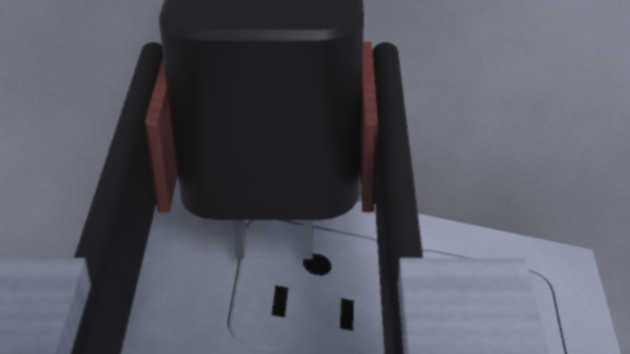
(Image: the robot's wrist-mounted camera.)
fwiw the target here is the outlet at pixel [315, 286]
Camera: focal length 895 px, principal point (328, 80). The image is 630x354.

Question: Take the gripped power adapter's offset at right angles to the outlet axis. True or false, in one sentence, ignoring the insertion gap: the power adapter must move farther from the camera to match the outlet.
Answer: False, it must not move farther from the camera.
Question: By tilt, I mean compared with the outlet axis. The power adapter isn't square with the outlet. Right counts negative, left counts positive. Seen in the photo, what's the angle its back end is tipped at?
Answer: 13°
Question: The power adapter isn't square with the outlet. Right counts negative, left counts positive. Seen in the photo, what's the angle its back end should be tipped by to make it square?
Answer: -13°
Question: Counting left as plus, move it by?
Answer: -10.3 mm
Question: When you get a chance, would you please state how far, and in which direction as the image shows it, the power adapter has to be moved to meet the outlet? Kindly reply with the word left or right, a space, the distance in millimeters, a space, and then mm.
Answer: right 10.3 mm
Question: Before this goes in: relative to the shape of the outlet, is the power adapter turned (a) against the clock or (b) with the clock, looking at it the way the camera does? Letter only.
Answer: a
